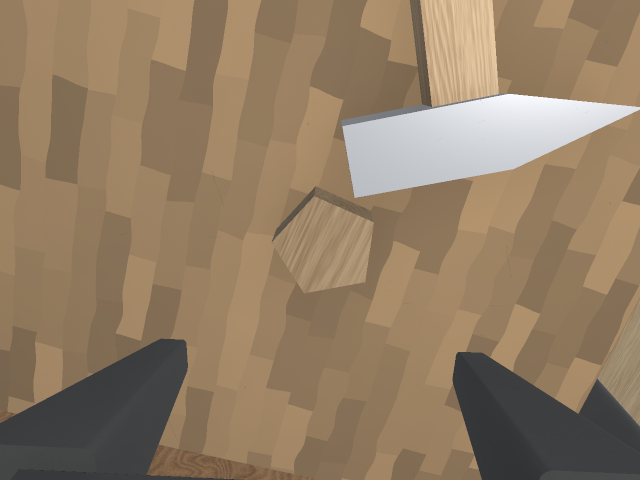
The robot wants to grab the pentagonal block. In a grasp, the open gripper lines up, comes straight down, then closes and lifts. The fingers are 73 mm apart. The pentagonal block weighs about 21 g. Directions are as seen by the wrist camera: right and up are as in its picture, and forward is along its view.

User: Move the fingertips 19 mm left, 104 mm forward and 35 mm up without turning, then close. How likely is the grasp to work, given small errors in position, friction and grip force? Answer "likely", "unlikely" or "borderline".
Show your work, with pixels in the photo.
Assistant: Open fingertips: (209, 233) and (355, 239)
Their height above the table: 14 mm
Way in: a finger hits the pentagonal block at (356, 252).
Answer: unlikely

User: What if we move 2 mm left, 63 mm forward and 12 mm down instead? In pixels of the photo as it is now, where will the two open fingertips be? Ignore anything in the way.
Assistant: (225, 346) and (404, 354)

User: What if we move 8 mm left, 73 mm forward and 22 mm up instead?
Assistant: (216, 263) and (385, 270)

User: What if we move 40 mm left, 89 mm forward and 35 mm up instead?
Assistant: (156, 232) and (313, 239)

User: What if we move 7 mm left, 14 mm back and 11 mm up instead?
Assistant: (143, 324) and (443, 337)

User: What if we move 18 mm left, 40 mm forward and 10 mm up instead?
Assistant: (169, 300) and (372, 309)

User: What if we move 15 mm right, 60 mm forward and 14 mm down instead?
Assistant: (266, 354) and (448, 362)
